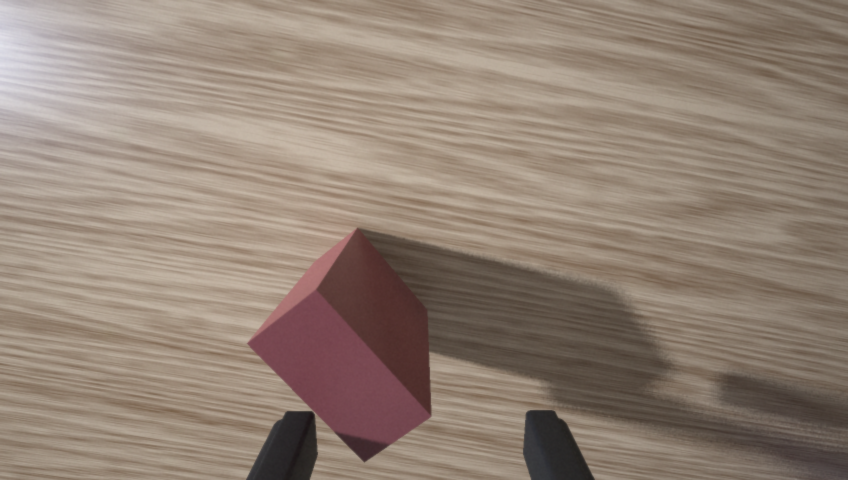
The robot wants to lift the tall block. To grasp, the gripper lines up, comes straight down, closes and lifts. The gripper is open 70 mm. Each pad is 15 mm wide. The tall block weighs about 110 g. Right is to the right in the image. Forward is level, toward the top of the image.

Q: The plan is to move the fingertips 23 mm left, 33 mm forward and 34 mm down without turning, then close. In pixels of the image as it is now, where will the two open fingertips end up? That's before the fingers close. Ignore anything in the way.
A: [273, 303] and [449, 303]

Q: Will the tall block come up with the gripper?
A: Yes

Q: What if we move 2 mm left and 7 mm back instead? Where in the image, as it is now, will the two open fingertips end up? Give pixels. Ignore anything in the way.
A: [311, 452] and [516, 451]

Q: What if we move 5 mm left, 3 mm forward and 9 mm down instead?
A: [307, 409] and [503, 409]
